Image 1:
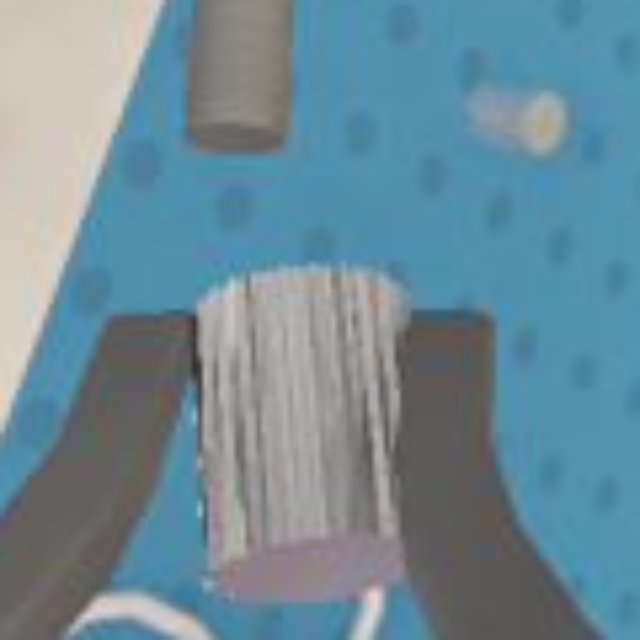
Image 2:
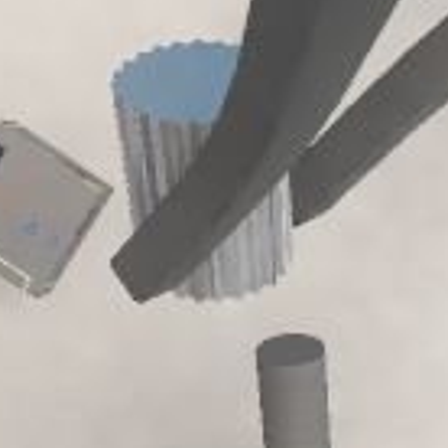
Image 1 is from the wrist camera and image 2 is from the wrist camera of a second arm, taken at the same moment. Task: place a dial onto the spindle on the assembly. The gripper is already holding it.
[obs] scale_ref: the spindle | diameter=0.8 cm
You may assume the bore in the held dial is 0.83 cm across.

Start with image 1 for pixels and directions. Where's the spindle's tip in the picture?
(234, 139)
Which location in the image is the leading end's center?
(299, 310)
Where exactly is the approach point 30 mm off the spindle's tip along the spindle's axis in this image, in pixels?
(210, 536)
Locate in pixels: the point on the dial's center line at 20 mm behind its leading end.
(321, 563)
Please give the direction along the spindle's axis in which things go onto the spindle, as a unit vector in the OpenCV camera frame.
[0.00, -0.94, 0.34]
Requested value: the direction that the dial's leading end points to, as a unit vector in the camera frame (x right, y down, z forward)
[-0.15, -0.86, 0.48]
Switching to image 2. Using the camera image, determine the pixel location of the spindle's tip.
(290, 349)
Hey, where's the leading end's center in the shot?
(216, 254)
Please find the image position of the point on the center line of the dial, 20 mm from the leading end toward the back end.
(200, 84)
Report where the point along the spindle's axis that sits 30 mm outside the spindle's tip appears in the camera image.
(270, 87)
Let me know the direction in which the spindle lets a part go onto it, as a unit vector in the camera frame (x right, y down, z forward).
[0.00, 0.85, 0.52]
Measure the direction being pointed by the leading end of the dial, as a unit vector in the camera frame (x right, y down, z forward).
[-0.06, 0.72, 0.69]
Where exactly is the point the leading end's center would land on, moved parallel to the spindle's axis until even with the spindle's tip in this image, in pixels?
(226, 353)
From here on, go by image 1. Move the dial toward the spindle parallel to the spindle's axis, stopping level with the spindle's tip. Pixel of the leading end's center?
(306, 160)
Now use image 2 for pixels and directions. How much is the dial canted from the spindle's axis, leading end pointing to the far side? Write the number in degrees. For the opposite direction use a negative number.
13
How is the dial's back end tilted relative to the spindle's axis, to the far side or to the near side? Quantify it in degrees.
near side, 13°
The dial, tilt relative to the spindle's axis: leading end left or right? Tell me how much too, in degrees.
left, 1°
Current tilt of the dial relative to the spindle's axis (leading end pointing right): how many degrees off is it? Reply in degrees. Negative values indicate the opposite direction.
-1
